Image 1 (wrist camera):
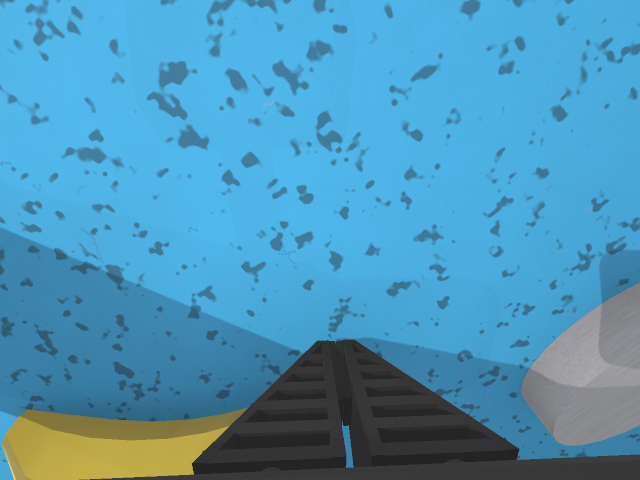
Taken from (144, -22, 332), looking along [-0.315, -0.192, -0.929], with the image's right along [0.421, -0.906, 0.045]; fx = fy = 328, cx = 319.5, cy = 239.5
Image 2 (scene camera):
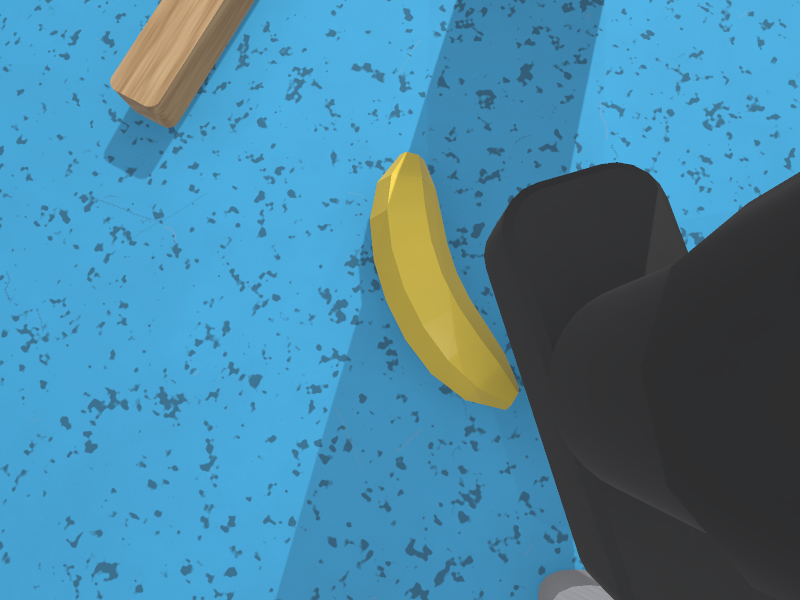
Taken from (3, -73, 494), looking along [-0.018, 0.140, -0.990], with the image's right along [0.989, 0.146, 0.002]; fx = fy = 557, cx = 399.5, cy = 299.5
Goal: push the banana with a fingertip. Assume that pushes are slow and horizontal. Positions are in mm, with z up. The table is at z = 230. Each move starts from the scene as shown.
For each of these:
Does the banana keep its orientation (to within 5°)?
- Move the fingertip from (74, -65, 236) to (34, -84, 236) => No
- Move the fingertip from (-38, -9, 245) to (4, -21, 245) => No
